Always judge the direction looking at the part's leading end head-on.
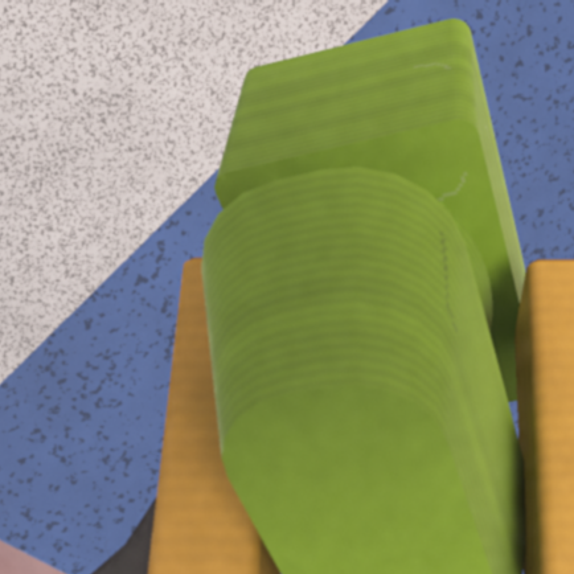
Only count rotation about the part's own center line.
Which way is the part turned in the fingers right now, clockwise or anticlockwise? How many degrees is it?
15 degrees clockwise

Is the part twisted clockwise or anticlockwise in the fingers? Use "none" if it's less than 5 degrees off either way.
Clockwise
